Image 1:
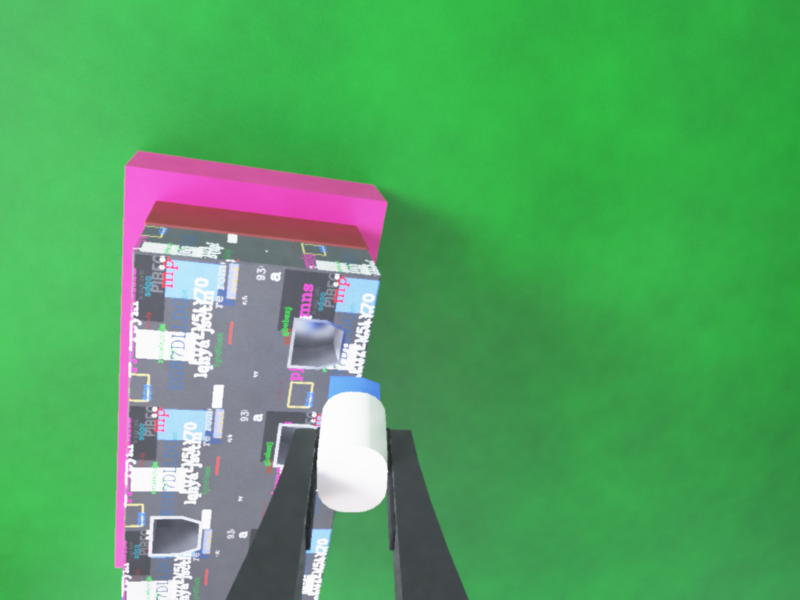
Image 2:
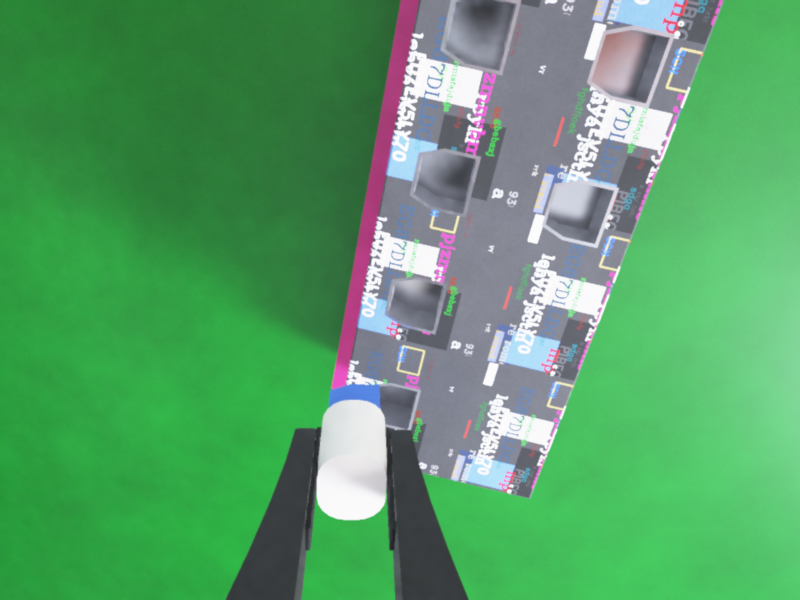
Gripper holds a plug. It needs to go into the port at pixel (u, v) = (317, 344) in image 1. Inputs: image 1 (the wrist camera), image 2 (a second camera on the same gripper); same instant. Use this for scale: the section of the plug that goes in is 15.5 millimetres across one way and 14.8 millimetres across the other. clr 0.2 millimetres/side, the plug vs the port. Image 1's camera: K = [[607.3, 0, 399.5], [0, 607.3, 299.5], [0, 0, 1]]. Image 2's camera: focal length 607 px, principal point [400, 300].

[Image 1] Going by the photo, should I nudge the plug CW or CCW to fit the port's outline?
Nudge it 8° CW.
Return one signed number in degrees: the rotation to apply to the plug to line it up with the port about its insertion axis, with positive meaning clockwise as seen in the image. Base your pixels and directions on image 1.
8
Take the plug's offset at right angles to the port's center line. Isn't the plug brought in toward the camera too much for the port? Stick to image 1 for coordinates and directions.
No
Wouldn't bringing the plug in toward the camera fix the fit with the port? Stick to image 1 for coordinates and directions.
Yes
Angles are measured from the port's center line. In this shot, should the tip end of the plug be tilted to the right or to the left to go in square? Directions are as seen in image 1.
It should be tilted to the left.
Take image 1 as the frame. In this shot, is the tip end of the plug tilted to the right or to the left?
It's tilted to the right.
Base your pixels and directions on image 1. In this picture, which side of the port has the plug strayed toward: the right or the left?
It has strayed toward the right.
